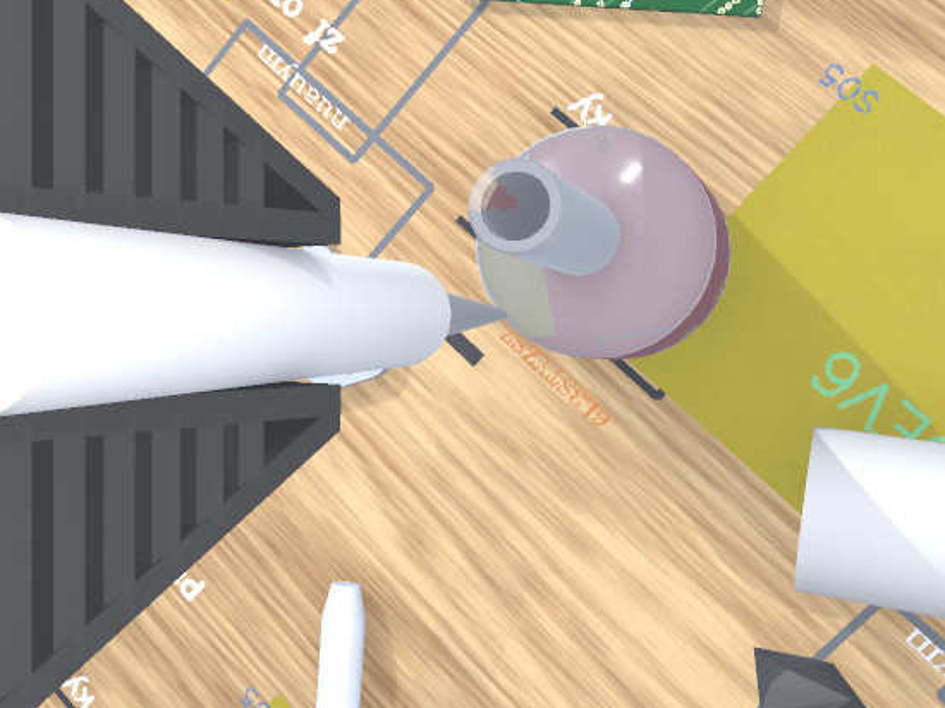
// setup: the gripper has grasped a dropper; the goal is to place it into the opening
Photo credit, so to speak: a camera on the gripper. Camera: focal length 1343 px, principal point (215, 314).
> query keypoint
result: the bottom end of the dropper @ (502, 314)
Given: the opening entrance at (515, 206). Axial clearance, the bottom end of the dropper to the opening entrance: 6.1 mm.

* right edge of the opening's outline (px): (550, 204)
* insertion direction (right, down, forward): [0.43, 0.03, 0.90]
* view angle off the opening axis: 14.5 degrees
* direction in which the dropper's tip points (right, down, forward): [0.42, 0.00, 0.91]
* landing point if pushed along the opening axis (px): (513, 316)
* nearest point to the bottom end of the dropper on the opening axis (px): (504, 201)
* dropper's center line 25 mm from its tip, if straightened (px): (451, 306)

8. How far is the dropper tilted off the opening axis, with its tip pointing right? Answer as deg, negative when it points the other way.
-1.0

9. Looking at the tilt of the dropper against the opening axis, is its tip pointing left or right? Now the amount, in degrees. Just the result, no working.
left, 1.0 degrees

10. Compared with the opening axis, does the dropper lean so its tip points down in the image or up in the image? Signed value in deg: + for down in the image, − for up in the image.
-2.0

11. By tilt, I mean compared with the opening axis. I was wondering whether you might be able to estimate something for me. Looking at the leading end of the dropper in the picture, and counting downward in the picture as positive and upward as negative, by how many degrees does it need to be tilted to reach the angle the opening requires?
+2.0°

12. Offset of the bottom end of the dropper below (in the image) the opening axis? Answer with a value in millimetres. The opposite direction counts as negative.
15

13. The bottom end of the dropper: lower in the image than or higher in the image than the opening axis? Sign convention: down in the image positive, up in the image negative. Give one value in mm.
15
